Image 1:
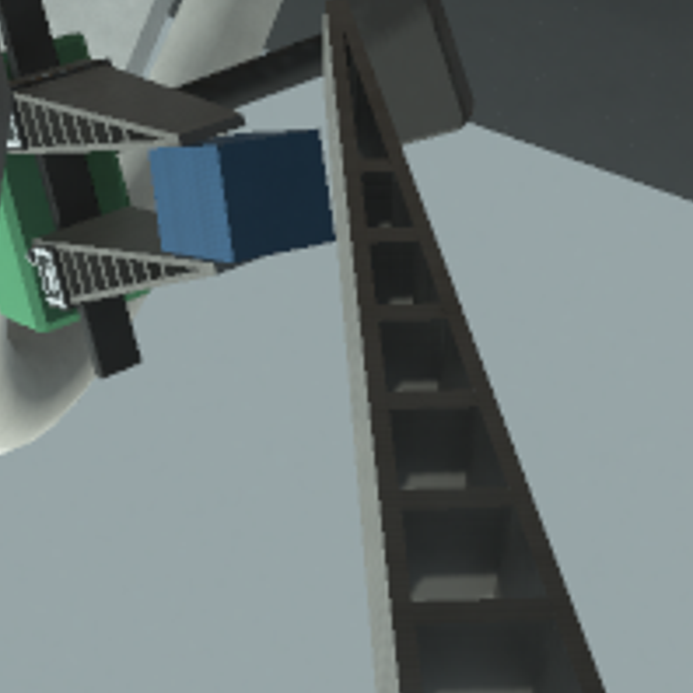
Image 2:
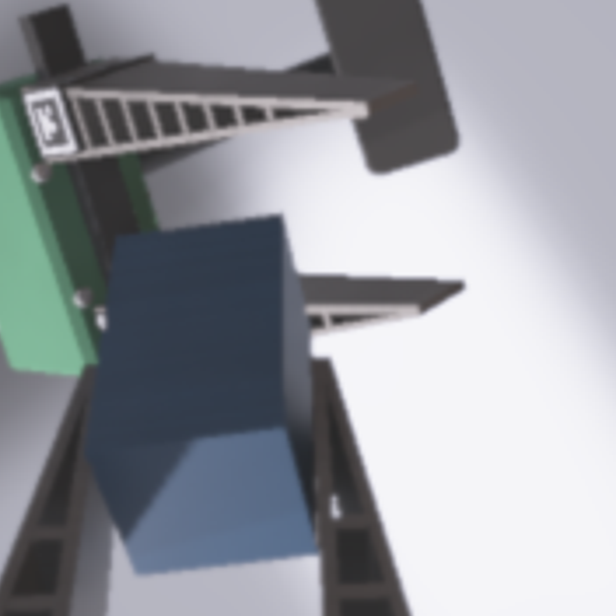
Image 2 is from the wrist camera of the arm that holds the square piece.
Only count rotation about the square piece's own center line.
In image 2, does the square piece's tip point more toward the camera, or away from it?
away
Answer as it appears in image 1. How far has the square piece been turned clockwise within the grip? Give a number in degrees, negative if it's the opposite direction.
8
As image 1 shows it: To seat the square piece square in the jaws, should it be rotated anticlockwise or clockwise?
anticlockwise
